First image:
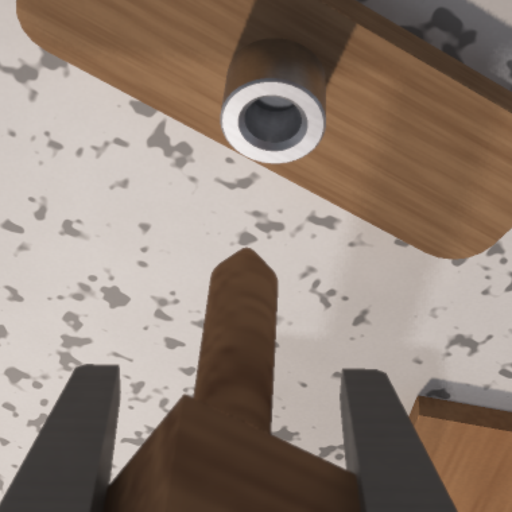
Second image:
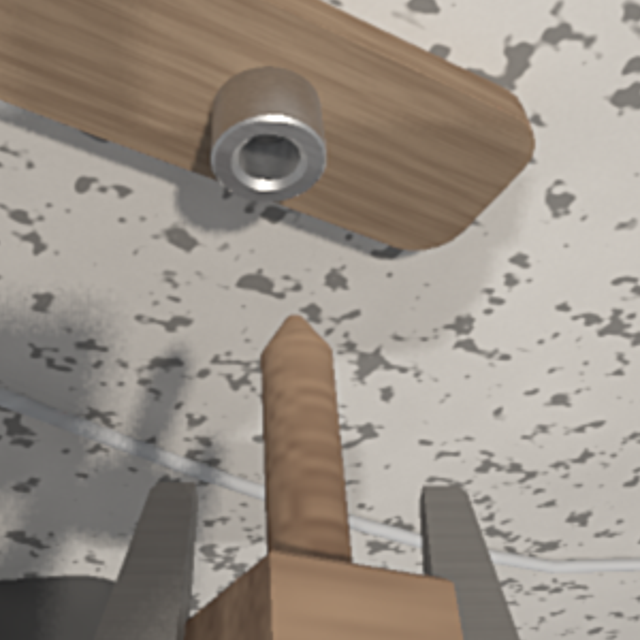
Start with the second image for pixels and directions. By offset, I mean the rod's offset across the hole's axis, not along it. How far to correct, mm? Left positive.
1.9 mm
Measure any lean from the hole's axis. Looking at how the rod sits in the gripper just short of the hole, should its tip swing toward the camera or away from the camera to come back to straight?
Its tip should swing 3° away from the camera.
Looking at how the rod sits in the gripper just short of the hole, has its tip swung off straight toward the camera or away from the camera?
Its tip has swung 3° toward the camera.
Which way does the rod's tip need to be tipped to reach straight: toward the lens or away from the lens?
Away from the lens, by 3°.
